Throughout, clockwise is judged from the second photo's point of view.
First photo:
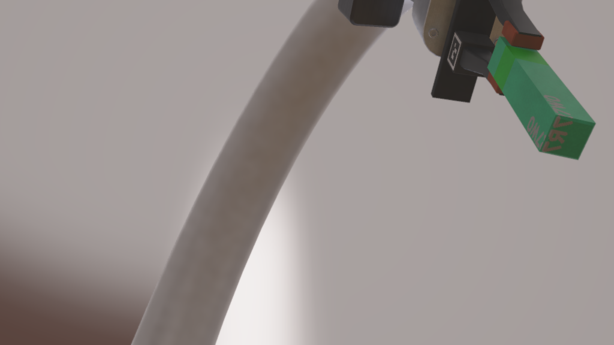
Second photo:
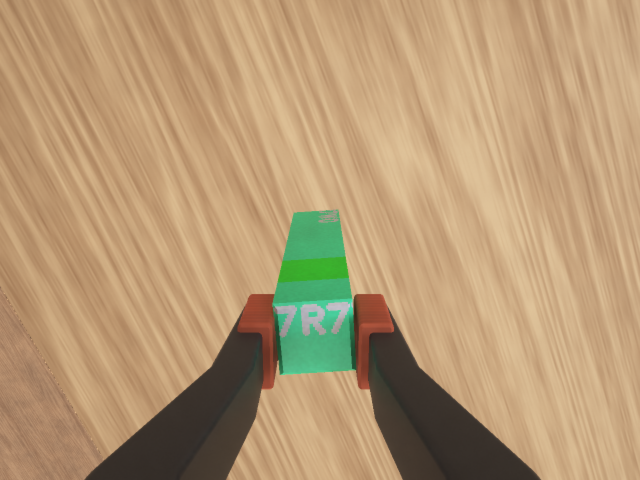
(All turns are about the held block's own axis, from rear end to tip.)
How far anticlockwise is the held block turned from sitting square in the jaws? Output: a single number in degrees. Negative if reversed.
4
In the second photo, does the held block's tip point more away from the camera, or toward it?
Away
